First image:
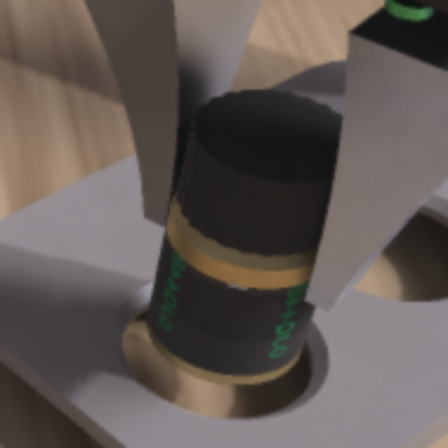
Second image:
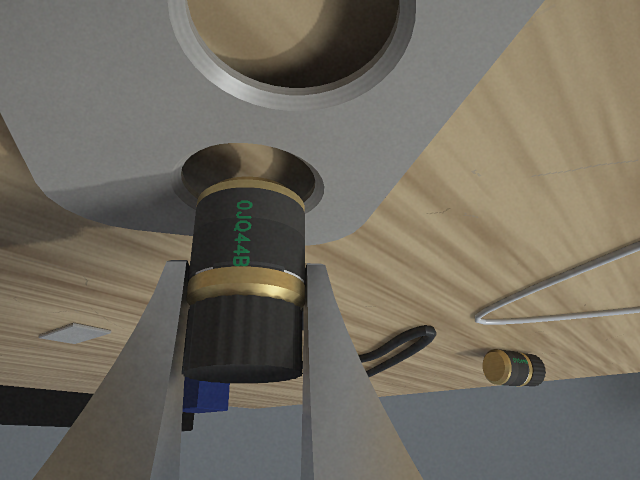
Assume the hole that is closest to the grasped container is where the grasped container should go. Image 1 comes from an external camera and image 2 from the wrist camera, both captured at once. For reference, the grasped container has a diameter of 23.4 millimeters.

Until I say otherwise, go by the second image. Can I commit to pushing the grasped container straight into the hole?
Yes. It's lined up and straight, so slide it straight in.
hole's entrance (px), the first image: x=219, y=343
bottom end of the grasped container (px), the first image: x=221, y=340
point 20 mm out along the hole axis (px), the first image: x=245, y=242
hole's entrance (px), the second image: x=249, y=189
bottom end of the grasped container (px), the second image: x=252, y=200
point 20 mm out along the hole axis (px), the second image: x=243, y=274
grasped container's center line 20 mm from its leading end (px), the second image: x=247, y=285
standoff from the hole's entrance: 0.0020 m
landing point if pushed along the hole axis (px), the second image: x=252, y=193
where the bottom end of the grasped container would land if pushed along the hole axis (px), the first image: x=218, y=349

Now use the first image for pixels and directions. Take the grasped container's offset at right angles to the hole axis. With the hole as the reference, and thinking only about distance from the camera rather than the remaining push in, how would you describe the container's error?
Closer to the camera than the target

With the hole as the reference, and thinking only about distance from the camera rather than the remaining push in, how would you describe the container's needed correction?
Further from the camera
